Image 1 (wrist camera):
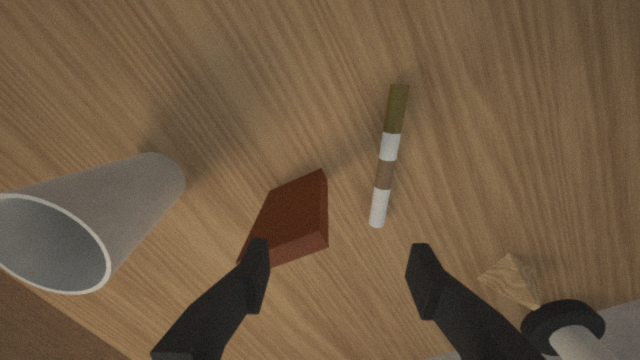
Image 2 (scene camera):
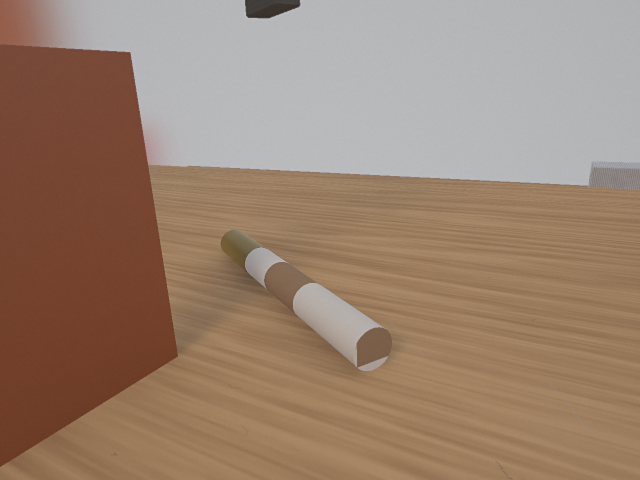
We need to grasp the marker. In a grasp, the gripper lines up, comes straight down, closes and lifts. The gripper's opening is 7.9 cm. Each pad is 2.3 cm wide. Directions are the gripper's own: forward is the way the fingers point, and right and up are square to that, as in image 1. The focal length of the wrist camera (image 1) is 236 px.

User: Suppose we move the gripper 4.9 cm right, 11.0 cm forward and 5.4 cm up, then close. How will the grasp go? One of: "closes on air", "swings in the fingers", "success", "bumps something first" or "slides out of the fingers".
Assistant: success

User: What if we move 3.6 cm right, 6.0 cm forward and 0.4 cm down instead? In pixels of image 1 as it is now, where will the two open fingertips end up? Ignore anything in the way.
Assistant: [330, 209] and [428, 212]
